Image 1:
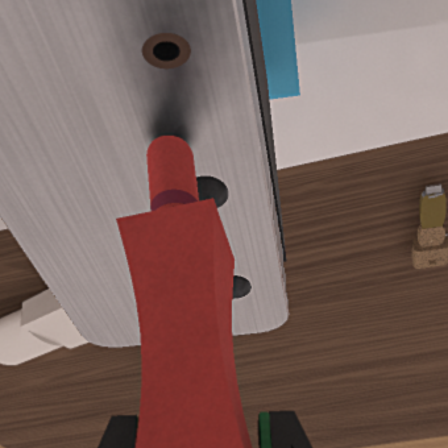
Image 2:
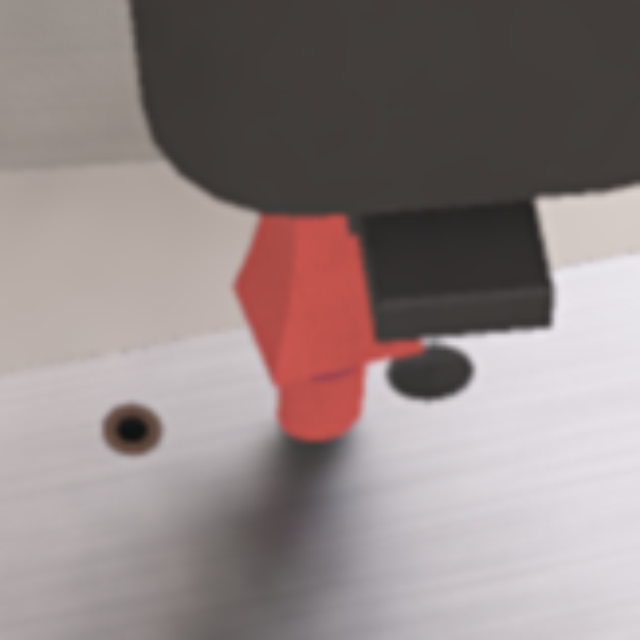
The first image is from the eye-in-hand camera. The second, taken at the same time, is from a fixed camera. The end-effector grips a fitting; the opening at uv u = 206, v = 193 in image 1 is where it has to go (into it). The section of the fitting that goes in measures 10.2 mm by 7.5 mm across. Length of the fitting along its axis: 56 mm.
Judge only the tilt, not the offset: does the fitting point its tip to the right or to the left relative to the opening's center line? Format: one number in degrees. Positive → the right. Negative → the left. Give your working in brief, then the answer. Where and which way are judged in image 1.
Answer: Tip at (170,154)
30 mm back along its center line: (186,317)
If it were straight, that would be at (171,320)
The difference has a component of 14.6 px to the right
At about 7.06 px/mm, that's 14.6 / 7.06 = 2.1 mm
Its back end leans asin(2.1 / 30) = 4° that way, so its tip points to the left
Answer: -4
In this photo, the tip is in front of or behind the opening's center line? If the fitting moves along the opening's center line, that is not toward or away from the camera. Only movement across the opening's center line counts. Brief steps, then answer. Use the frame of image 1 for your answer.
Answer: Image 1: tip at (170,154), opening at (206,193)
Image 2: tip at (319,413), opening at (429,371)
Let g be the gap along the axis, d the offset away from image 1's camera, and s the offset to the right in image 1
s ≈ -6.1 mm
In image 1 it looks -6.6 mm out along the axis: 0.81 g + 0.58 d + 0.02 s = -6.6
In image 2 it looks -11.5 mm across the axis (right is positive): 0.96 d - 0.29 s = -11.5
Solving: g = 1.9 mm, d = -13.8 mm
Answer: in front
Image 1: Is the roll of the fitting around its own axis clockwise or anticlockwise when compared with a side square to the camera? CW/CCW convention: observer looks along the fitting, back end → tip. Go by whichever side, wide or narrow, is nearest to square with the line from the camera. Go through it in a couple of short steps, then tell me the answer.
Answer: Across its tip, its midline runs from (149,159) to (191,150)
Square to the camera, that would run from (148,156) to (191,152)
So it's rolled about 10° anticlockwise
Answer: anticlockwise
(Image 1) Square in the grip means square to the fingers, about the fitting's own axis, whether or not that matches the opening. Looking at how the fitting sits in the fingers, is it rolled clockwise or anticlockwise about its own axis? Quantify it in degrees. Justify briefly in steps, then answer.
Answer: Across its tip, its midline runs from (149,159) to (191,150)
Square in the fingers, that would run from (148,156) to (191,152)
So it's rolled about 11° anticlockwise
Answer: 11 deg anticlockwise
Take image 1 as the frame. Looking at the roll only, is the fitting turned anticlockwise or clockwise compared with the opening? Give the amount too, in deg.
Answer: 2 deg anticlockwise
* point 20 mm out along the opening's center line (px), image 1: (210,291)
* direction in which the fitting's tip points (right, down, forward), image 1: [-0.11, -0.81, 0.58]
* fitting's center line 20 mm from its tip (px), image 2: (328,299)
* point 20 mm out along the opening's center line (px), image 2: (447,268)
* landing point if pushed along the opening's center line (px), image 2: (317,422)
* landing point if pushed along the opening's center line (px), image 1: (169,145)
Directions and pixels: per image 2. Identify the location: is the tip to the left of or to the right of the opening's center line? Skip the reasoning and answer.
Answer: left
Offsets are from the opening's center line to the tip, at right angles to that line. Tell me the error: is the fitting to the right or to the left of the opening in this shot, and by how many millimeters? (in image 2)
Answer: To the left, 11.7 millimeters
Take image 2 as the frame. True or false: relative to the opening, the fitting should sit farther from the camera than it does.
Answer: True
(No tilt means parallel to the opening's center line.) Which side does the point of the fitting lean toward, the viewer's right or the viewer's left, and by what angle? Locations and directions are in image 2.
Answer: The viewer's right, 2°
